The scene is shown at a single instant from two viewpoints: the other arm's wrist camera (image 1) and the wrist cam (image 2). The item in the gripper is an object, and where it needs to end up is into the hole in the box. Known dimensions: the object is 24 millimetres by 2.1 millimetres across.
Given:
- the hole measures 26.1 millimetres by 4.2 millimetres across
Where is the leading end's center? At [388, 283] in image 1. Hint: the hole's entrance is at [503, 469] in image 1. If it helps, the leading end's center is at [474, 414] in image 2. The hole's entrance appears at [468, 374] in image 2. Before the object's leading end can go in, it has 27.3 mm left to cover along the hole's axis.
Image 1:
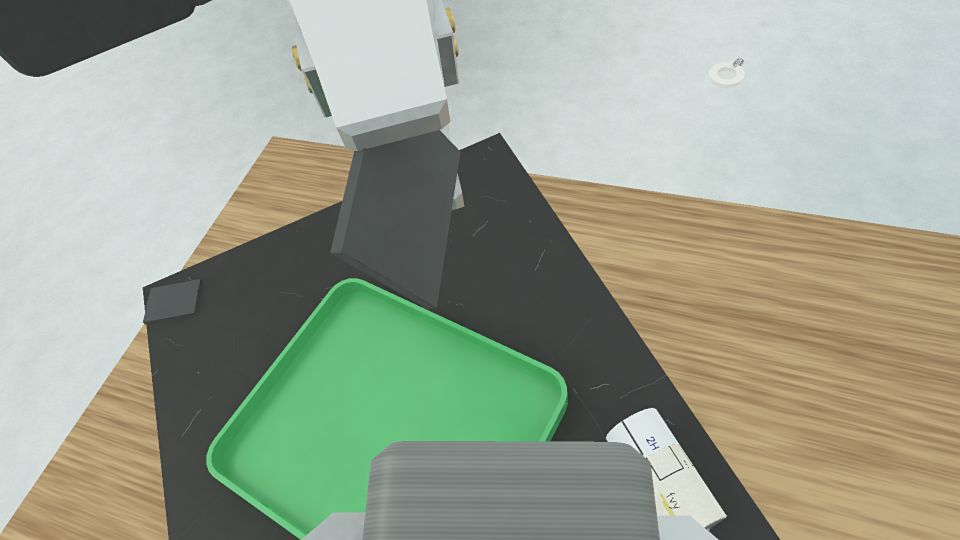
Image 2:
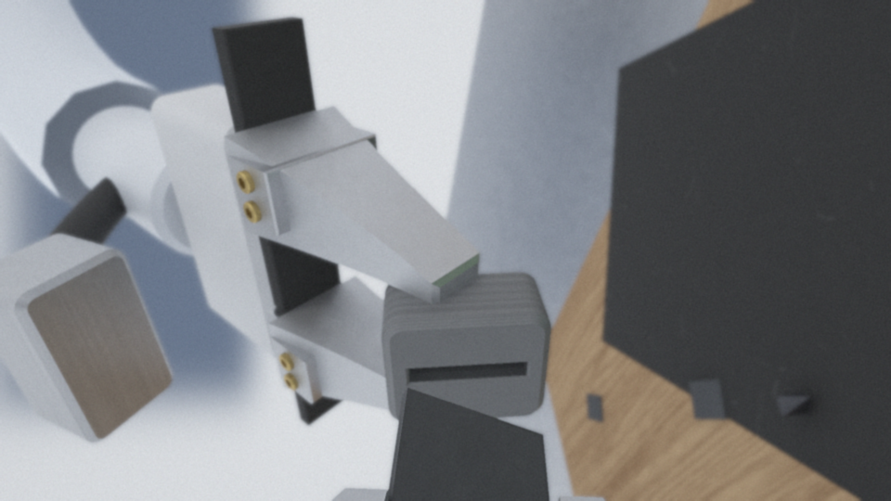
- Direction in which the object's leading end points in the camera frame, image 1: [-0.11, 0.92, -0.38]
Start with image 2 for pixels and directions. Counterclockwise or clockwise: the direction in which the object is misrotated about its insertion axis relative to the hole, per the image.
clockwise
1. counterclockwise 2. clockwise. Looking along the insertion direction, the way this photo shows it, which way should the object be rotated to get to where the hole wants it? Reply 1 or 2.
1
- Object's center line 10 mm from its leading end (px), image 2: [473, 473]
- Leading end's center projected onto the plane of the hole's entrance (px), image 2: [460, 309]
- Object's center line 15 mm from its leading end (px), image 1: [404, 199]
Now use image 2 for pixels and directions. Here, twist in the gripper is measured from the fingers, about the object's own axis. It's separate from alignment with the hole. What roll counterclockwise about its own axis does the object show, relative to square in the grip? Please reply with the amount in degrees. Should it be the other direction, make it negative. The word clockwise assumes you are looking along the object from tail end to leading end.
-27
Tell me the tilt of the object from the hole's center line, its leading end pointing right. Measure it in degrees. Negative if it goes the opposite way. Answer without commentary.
+7
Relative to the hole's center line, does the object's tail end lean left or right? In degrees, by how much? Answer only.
7 degrees left
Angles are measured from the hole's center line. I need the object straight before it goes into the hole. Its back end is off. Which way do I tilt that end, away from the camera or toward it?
Toward the camera.
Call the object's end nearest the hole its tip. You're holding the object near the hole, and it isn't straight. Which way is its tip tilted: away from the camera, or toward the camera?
toward
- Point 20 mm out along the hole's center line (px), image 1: [503, 331]
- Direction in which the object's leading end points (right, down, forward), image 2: [0.05, -0.60, 0.80]
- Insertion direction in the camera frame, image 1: [-0.01, 0.87, -0.49]
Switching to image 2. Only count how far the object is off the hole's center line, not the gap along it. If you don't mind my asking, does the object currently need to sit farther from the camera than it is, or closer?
farther
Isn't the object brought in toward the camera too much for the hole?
Yes
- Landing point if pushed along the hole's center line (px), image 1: [368, 466]
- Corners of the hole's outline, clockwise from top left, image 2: [408, 370], [528, 363], [527, 377], [409, 384]
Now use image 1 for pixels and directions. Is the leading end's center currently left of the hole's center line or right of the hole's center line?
Left
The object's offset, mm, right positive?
-18 mm
